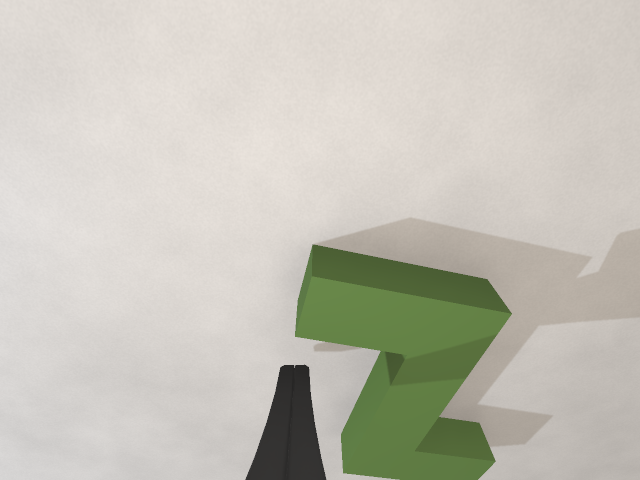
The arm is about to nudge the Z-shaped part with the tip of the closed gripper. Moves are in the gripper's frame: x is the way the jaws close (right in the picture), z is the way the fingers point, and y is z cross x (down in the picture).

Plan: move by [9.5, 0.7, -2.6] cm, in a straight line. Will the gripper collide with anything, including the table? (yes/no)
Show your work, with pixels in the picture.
Path of the gripper's tip: [295, 367] to [572, 442]
Height above the table: 0.7 cm to 3.3 cm
After 3.0 cm, a finger hits the Z-shaped part at [385, 397].
Answer: yes
